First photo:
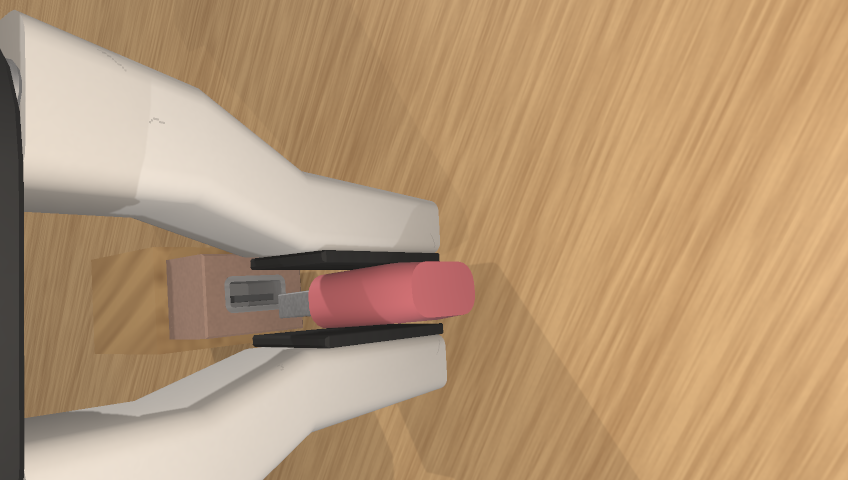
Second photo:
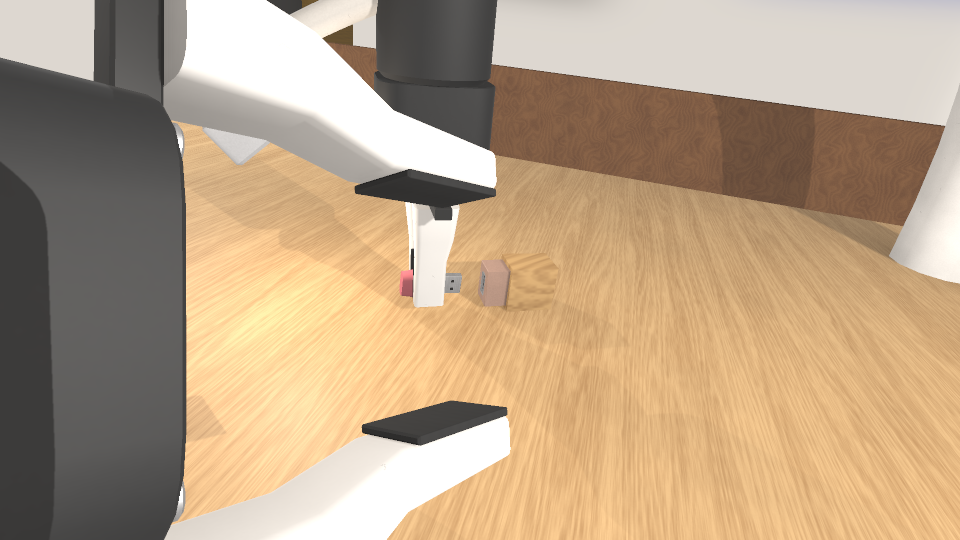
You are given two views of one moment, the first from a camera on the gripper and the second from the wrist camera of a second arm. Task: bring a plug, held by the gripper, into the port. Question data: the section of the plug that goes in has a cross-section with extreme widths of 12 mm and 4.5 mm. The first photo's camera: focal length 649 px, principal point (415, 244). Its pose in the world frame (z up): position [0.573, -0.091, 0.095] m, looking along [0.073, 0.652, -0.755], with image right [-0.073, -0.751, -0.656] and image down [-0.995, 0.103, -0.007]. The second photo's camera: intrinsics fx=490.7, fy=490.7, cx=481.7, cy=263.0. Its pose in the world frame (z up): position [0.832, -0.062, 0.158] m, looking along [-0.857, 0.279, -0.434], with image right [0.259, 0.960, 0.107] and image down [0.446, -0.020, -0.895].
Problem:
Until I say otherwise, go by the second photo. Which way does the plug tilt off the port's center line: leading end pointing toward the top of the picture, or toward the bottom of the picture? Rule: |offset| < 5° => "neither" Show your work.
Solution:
Leading end at (460, 283)
30 mm back along its center line: (412, 283)
If it were straight, that would be at (411, 284)
The difference has a component of 1.2 px toward the top of the picture
At about 1.66 px/mm, that's 1.2 / 1.66 = 0.7 mm
Its back end leans asin(0.7 / 30) = 1° that way, so its leading end points toward the bottom of the picture
Answer: neither

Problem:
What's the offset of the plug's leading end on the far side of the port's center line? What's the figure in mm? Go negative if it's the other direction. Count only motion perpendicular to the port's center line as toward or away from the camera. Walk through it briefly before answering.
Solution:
The second photo: leading end at (460, 283), port at (482, 283)
The first photo: leading end at (303, 305), port at (256, 293)
Let g be the gap along the axis, d the offset away from the second photo's camera, and s the offset downward in the second photo
s ≈ -0.5 mm
In the second photo it looks 14.1 mm out along the axis: 0.96 g + 0.28 d = 14.1
In the first photo it looks 3.1 mm across the axis (down is positive): 0.89 d - 0.46 s = 3.1
Solving: g = 13.7 mm, d = 3.2 mm
Answer: 3.2

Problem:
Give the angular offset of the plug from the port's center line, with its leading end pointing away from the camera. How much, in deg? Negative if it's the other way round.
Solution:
3

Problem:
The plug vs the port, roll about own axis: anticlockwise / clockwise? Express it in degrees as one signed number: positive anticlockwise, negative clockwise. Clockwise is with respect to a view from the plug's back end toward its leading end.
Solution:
-1
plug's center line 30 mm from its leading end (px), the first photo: (414, 292)
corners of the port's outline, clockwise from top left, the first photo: (229, 281), (280, 279), (282, 303), (230, 307)
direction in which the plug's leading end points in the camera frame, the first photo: [-0.72, 0.13, 0.68]
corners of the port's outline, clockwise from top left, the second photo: (482, 272), (485, 276), (482, 294), (480, 289)
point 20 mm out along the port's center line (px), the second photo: (451, 284)
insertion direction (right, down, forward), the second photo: [0.96, -0.02, 0.28]
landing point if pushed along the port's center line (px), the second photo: (481, 282)
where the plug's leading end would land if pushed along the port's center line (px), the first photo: (261, 307)

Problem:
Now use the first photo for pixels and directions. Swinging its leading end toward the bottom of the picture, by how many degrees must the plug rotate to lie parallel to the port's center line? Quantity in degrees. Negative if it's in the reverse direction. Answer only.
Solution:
-2

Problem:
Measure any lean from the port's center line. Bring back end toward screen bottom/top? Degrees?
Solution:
Toward screen bottom, 2°
